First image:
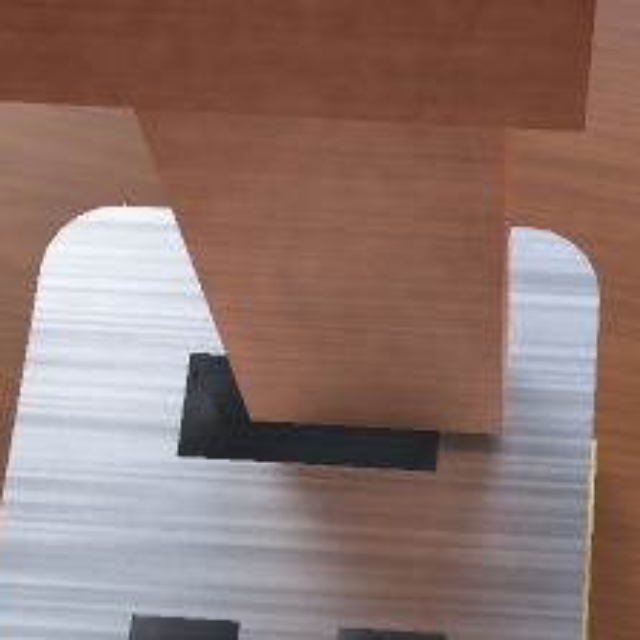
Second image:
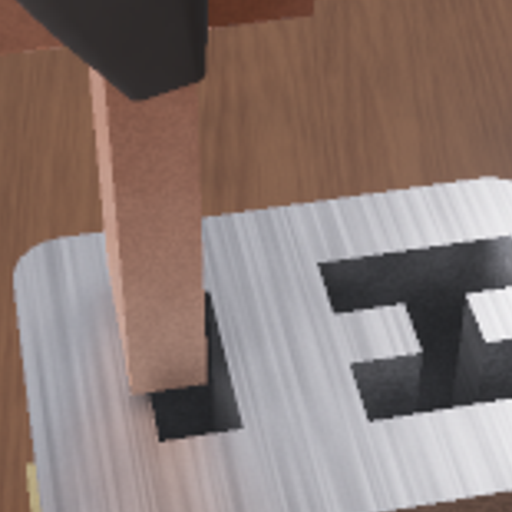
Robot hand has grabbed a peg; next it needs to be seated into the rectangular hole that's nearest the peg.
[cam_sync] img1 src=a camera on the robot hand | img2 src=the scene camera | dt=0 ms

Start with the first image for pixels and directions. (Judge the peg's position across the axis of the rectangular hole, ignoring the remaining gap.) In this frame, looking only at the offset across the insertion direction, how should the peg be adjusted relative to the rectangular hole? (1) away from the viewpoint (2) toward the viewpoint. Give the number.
2
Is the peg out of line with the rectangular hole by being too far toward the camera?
No
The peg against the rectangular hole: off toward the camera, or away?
away
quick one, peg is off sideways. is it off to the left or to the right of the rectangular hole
to the right
